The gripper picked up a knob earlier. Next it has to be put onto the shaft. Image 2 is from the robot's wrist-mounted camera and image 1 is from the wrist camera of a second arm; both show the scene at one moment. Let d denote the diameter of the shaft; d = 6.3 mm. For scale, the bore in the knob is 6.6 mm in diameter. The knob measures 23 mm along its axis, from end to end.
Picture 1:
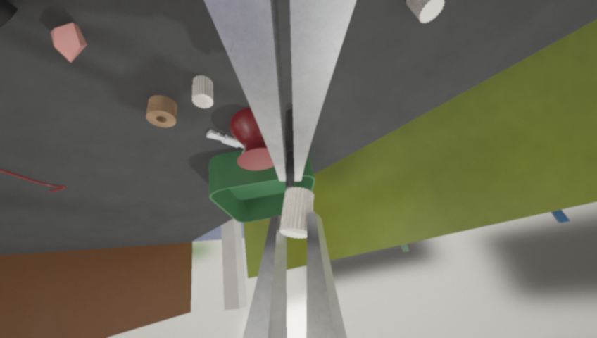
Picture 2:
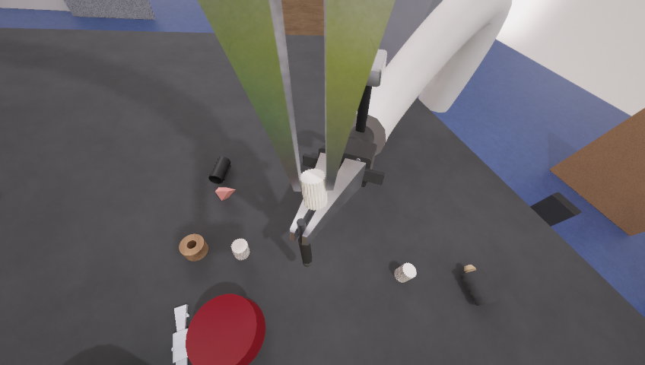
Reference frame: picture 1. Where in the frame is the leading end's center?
[299, 194]

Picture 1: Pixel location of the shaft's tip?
[289, 188]

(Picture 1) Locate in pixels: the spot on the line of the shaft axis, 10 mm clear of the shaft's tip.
[289, 203]

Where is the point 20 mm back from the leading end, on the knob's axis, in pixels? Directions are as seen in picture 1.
[295, 227]

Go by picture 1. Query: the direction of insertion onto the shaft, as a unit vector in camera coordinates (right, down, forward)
[0.00, -0.89, 0.45]

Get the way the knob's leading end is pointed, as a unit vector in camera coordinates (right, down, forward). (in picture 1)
[0.10, -0.82, 0.56]

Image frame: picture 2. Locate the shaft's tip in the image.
[300, 221]

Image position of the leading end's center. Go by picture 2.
[315, 201]

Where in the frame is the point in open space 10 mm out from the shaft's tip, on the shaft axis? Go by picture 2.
[299, 213]

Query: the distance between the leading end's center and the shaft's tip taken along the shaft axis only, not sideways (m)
0.009 m

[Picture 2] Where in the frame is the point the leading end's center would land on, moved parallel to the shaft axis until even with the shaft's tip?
[316, 208]

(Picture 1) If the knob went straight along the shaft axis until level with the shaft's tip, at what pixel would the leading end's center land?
[299, 180]

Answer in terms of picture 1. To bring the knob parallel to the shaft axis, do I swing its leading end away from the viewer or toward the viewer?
toward

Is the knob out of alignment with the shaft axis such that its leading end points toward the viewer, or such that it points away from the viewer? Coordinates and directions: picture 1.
away

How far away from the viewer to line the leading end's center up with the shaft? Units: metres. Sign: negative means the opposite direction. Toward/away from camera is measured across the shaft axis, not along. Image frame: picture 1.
+0.014

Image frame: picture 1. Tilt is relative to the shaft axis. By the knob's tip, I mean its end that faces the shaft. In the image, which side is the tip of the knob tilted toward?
Right

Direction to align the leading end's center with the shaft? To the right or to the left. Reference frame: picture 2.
left

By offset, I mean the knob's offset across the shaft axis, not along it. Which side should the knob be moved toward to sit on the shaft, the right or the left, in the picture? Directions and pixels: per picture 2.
left

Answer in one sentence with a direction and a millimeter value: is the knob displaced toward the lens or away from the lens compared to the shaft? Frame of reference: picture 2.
It is displaced 9 mm away from the lens.

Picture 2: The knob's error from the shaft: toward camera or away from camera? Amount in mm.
Away from camera, 9 mm.
